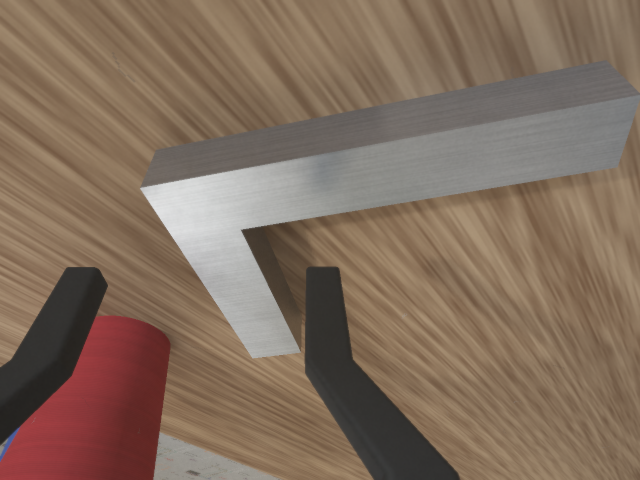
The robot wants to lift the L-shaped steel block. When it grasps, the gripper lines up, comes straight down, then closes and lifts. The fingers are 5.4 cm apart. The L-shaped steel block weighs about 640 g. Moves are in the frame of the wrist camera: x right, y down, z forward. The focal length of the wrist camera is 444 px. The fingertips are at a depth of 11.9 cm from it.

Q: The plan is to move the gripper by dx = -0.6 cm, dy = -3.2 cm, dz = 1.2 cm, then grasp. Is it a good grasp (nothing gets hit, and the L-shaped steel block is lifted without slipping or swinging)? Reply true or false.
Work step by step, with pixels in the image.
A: Open fingertips: [102, 167] and [285, 167]
Their height above the table: 0.8 cm
Way in: a finger hits the L-shaped steel block at [290, 200].
Answer: false

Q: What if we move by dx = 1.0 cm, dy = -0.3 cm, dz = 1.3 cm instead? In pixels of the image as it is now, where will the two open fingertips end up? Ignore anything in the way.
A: [159, 265] and [340, 264]

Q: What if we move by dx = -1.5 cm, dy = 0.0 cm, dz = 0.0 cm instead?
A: [46, 277] and [248, 277]

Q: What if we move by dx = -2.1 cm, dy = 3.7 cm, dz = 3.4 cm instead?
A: [92, 376] and [249, 375]

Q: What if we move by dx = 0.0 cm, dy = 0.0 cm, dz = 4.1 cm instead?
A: [159, 268] and [309, 267]

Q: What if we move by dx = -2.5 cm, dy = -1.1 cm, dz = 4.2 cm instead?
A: [92, 236] and [242, 236]
